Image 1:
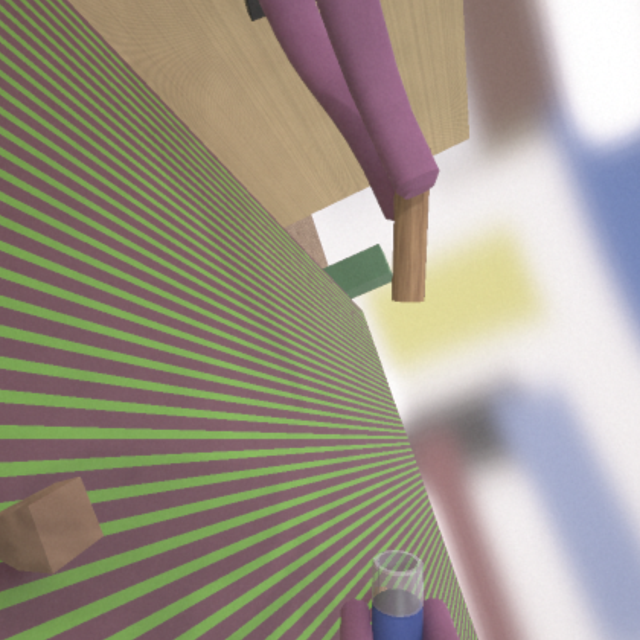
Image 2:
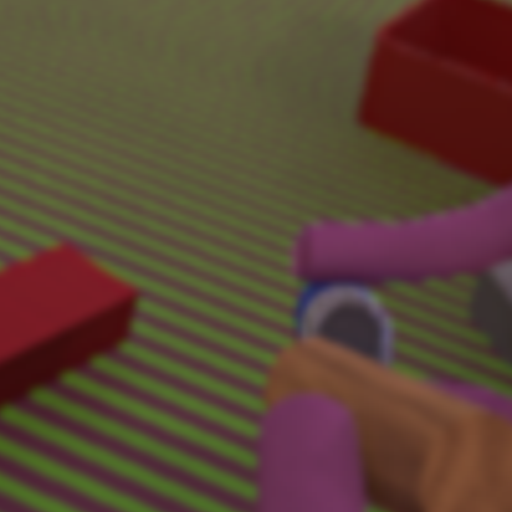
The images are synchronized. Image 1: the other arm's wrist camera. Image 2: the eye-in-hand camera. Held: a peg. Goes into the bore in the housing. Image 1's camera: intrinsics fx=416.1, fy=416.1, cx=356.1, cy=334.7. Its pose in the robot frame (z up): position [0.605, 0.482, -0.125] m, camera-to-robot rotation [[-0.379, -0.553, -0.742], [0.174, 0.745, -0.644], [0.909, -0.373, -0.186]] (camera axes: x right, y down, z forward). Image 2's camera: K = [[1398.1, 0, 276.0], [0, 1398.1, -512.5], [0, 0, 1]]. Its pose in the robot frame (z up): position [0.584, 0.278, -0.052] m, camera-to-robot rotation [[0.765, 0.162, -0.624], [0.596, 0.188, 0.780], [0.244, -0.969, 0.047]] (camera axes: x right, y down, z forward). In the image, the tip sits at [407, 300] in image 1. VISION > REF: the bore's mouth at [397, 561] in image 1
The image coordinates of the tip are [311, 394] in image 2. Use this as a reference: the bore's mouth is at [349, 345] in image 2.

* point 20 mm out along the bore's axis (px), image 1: [398, 482]
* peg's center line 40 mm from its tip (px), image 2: [483, 489]
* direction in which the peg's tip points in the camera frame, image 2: [-0.28, 0.40, 0.87]
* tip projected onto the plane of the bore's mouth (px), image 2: [290, 319]
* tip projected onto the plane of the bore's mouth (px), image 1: [404, 546]

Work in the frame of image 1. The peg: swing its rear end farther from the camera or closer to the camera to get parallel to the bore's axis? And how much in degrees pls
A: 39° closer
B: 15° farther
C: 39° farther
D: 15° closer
B

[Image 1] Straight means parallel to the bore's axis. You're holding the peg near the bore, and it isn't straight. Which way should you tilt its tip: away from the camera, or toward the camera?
toward

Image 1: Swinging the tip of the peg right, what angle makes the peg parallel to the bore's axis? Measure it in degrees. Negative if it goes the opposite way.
1

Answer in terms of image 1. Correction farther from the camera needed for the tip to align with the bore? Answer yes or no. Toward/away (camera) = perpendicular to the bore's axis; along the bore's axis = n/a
no

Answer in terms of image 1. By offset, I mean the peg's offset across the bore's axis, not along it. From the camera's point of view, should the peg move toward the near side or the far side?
Toward the near side.

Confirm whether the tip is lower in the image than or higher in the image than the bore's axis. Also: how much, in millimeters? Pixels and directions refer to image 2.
higher, 3.1 mm
